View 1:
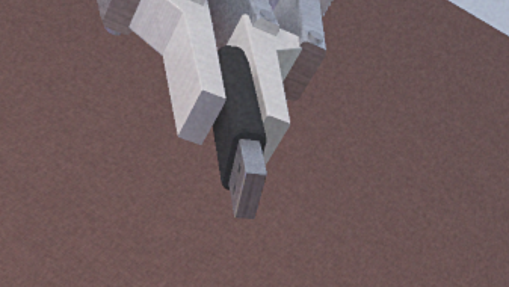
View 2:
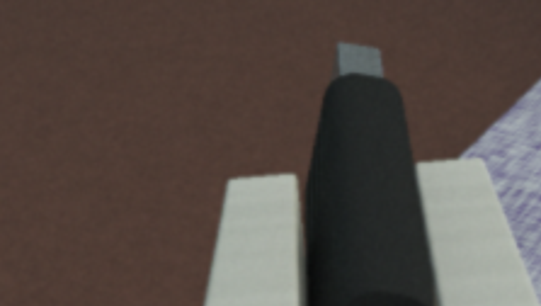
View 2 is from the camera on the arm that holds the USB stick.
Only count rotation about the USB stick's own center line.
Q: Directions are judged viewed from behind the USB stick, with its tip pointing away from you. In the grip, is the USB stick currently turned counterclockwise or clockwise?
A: clockwise

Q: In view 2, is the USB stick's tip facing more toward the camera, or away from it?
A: away
